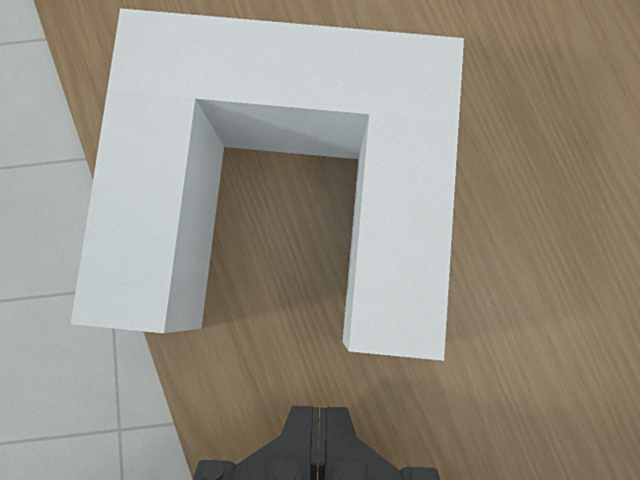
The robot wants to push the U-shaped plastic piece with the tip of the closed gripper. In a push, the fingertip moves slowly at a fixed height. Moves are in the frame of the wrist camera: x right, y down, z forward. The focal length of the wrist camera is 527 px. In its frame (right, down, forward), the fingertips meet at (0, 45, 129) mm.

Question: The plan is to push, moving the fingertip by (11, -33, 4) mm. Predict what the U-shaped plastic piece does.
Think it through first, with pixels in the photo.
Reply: The push goes from (319, 422) to (361, 287).
In the photo, it goes mostly up.
The center of mass is at (282, 172). Projected to the push's height, it's at (284, 177).
The push's line passes right of the center of mass.
Pushing up, right of the center of mass, turns it counterclockwise.
Answer: It slides, and turns counterclockwise by about 15° (seen from above).
